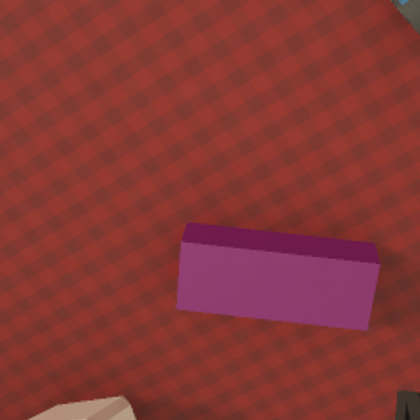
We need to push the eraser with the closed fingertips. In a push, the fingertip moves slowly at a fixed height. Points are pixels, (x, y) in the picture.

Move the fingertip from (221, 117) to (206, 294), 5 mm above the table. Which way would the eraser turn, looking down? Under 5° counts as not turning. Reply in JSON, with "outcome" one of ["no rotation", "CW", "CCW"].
{"outcome": "CCW"}
